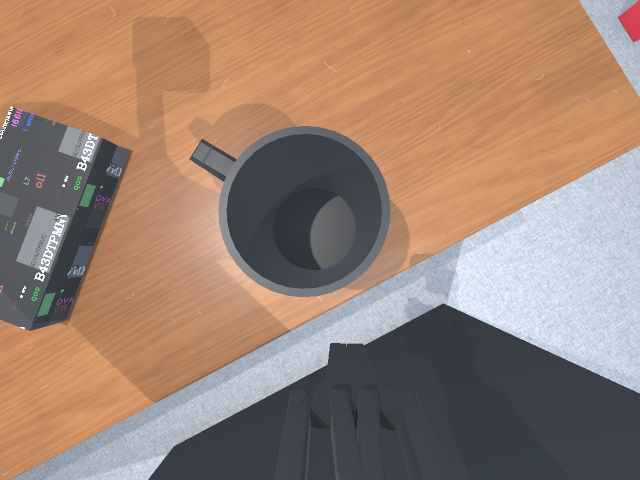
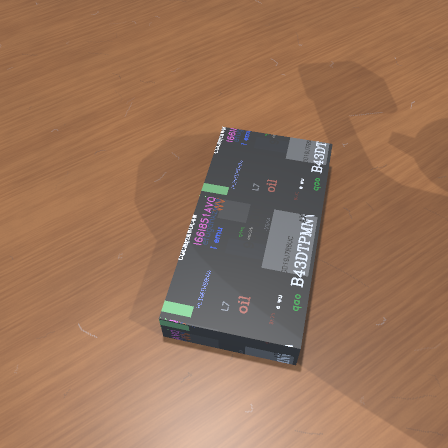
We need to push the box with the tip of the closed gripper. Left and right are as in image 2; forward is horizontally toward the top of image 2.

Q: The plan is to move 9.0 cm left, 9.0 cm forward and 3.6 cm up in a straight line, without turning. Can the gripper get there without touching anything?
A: No.
